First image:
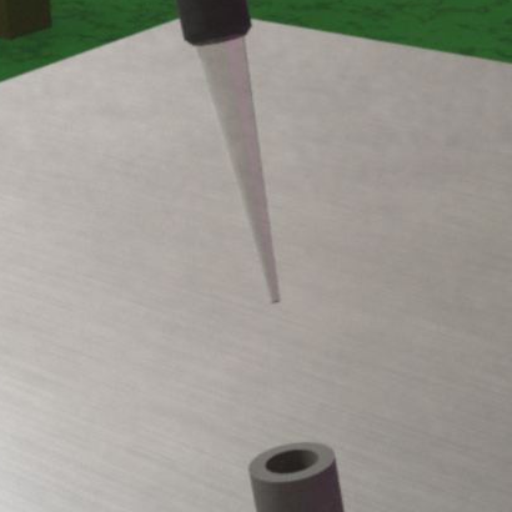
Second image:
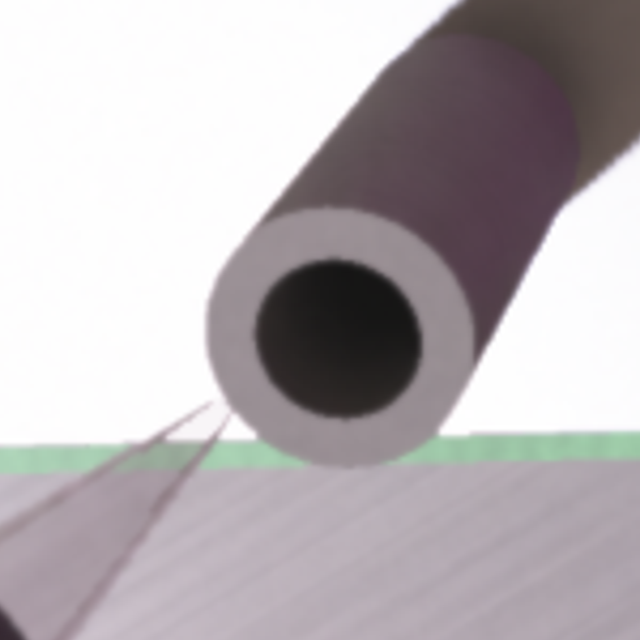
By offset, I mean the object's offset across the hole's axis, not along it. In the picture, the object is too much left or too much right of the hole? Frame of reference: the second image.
Too much left
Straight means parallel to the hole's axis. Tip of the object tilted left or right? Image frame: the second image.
Right
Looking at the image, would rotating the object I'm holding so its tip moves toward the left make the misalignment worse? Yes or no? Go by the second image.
No
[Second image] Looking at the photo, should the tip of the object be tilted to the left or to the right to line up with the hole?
To the left.
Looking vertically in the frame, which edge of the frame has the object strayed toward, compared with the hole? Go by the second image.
The top edge
